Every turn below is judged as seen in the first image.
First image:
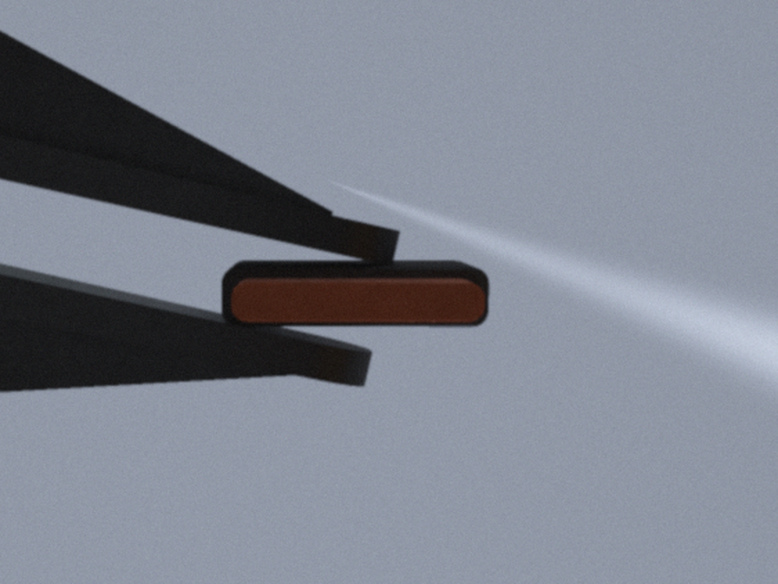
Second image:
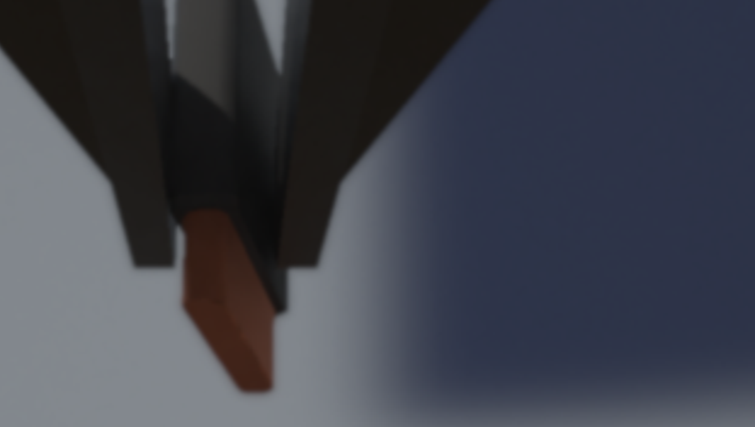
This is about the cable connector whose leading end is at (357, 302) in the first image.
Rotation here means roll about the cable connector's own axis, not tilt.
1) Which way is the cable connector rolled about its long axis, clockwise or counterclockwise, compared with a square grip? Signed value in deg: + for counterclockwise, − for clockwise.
12

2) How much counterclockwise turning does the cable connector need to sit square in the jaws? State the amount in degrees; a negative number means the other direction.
-12

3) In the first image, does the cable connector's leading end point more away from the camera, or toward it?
Toward
